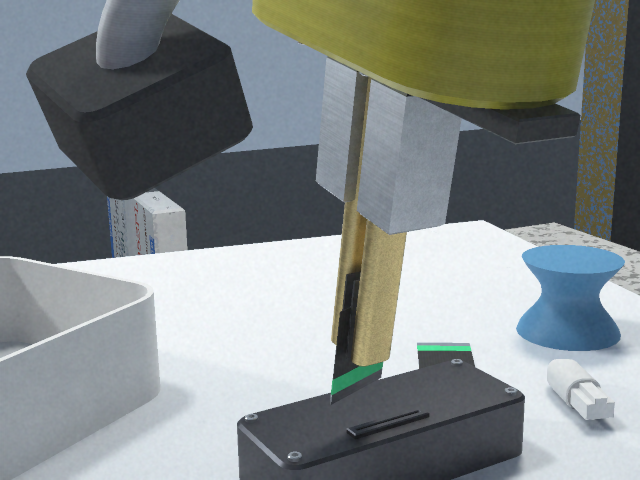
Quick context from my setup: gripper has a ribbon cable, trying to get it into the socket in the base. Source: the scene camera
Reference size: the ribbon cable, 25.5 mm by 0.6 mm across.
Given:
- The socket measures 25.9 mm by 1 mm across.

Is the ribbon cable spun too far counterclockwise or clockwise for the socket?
Counterclockwise
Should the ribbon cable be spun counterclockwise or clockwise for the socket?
Clockwise
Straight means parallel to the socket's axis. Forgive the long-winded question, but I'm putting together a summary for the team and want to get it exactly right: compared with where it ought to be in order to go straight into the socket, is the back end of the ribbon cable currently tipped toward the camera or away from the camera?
Toward
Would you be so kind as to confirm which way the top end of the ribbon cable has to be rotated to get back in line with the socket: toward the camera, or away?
Away
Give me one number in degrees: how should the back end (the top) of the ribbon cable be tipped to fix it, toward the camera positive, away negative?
-9°
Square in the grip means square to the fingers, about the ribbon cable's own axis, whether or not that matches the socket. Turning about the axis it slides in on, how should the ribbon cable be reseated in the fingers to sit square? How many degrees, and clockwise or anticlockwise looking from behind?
16 degrees clockwise
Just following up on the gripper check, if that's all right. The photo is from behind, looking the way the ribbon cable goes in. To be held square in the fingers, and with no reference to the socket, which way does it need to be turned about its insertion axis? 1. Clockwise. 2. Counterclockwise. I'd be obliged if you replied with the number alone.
1
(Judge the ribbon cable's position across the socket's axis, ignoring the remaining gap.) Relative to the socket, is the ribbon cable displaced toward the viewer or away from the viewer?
Away from the viewer
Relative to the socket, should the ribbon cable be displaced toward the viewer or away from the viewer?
Toward the viewer
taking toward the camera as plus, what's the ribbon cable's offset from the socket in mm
-1.4 mm
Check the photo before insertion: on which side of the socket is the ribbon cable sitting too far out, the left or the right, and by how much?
The left, 11.1 mm
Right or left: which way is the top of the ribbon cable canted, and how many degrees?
Right, 6 degrees
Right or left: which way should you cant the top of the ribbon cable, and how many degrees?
Left, 6 degrees
